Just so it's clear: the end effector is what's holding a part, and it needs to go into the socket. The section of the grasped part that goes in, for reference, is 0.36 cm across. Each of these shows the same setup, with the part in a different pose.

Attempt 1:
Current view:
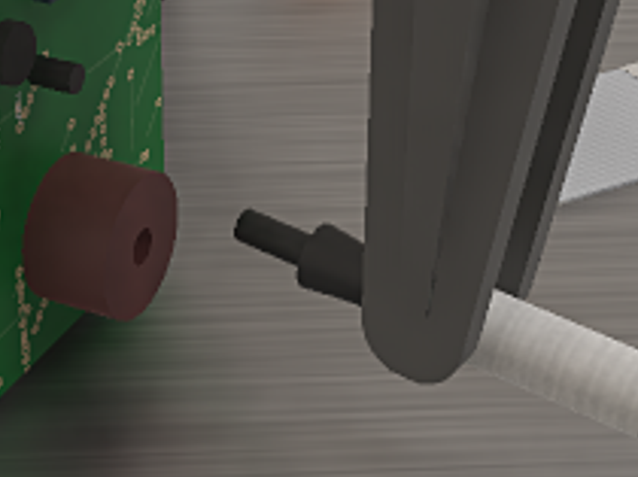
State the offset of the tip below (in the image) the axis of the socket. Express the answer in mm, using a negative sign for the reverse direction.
-5

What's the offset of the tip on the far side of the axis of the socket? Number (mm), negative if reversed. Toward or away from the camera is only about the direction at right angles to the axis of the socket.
-1

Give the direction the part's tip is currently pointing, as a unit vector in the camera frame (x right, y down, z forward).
[-0.81, -0.36, 0.45]

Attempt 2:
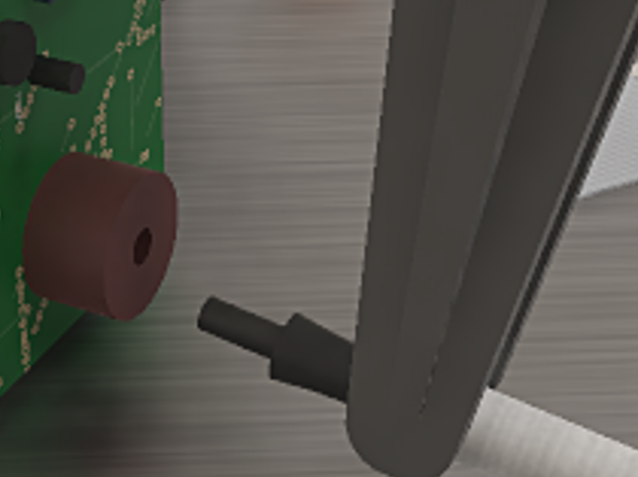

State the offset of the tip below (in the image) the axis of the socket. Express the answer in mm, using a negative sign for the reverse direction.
+5

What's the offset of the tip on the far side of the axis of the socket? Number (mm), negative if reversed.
-6

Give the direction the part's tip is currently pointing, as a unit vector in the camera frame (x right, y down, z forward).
[-0.88, -0.36, 0.31]

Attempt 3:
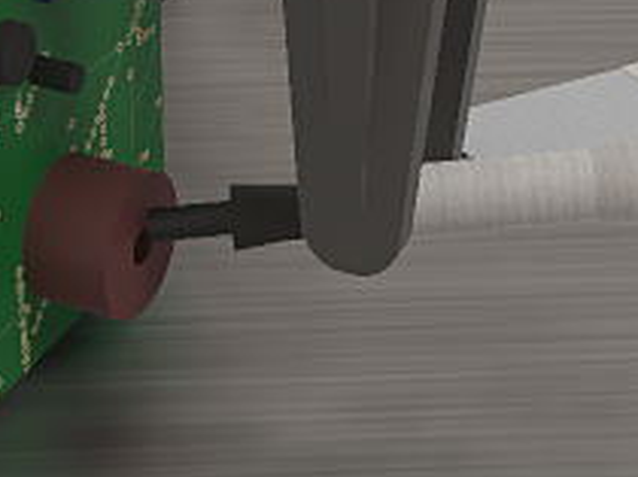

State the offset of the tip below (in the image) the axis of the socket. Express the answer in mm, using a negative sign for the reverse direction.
-2

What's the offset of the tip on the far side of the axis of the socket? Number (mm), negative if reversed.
-2

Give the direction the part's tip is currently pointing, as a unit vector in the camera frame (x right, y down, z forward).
[-0.99, 0.09, 0.10]

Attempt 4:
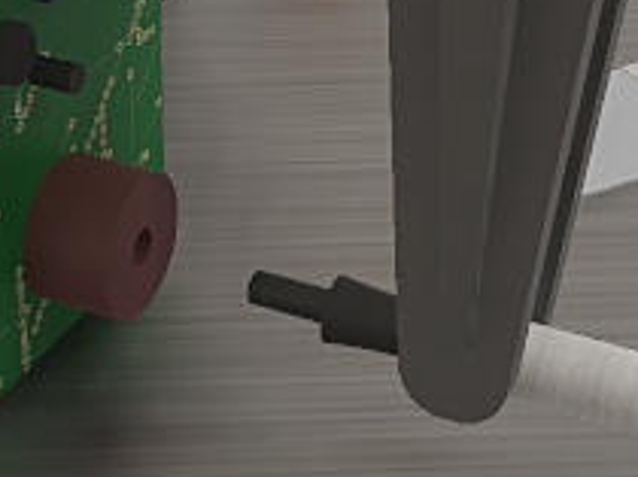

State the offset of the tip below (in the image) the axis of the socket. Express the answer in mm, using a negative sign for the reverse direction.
+1

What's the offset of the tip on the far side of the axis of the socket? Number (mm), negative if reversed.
-1

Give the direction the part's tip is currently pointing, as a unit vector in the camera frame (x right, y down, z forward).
[-0.89, -0.24, 0.38]
